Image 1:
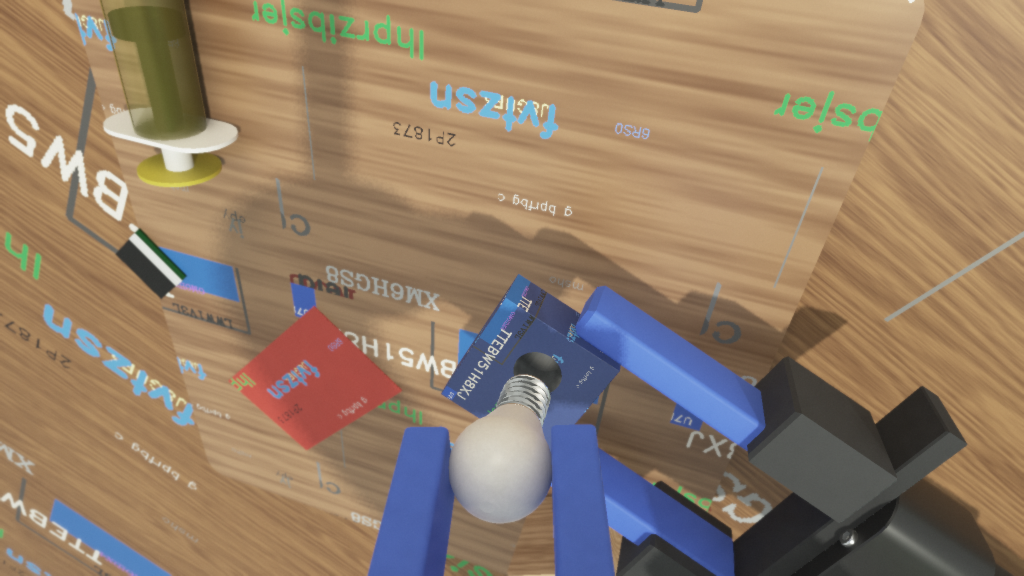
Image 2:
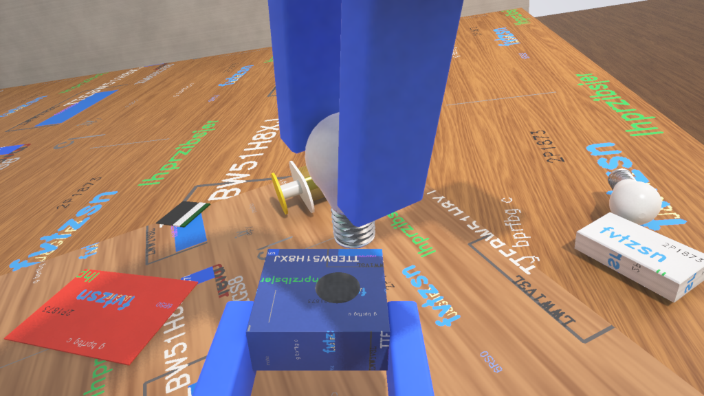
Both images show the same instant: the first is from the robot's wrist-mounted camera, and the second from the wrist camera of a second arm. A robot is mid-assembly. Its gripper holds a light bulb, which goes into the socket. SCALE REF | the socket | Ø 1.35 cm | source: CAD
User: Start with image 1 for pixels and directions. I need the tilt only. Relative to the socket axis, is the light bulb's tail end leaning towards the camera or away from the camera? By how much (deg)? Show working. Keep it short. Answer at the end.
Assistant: If it were straight, the light bulb would be seen about 36° from end-on
It's seen about 40° from end-on
Its tail end leans 40 - 36 = 4° away from the camera, so its leading end points towards the camera
=> 4 degrees away
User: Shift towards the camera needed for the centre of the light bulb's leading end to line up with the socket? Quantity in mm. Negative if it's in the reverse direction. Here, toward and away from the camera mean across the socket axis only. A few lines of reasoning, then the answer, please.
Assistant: Image 1: leading end at (527, 392), socket at (537, 373)
Image 2: leading end at (354, 236), socket at (337, 287)
Let g be the gap along the axis, d the offset away from image 1's camera, and s the offset to the right in image 1
s ≈ -0.7 mm
In image 1 it looks 5.3 mm out along the axis: 0.56 g + 0.83 d = 5.3
In image 2 it looks 13.9 mm out along the axis: 0.73 g - 0.14 d - 0.67 s = 13.9
Solving: g = 17.4 mm, d = -5.3 mm
=> -5.3
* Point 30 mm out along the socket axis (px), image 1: (512, 442)
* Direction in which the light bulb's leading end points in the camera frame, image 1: [0.24, -0.47, 0.85]
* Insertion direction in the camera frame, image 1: [0.23, -0.41, 0.88]
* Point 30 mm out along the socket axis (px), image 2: (335, 202)
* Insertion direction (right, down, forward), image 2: [0.00, 0.86, 0.52]
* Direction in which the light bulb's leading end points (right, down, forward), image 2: [0.06, 0.84, 0.54]
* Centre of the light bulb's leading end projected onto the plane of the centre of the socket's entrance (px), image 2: (354, 282)
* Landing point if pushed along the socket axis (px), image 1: (540, 357)
